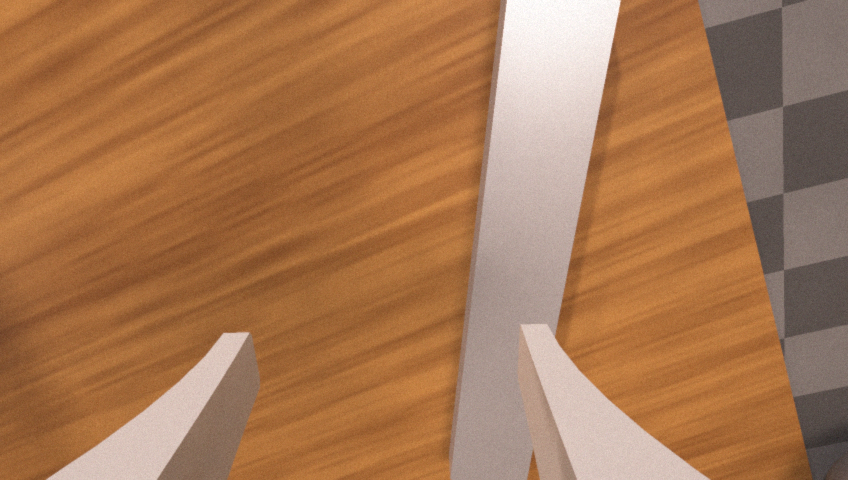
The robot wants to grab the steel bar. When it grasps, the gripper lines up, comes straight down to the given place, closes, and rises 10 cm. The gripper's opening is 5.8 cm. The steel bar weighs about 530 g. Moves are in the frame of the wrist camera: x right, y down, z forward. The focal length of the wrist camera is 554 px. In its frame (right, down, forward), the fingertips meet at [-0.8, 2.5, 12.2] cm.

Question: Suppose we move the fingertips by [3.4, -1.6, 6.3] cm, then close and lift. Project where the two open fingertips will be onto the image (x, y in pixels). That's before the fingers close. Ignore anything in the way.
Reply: [415, 270] and [588, 264]

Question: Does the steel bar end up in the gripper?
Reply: Yes.
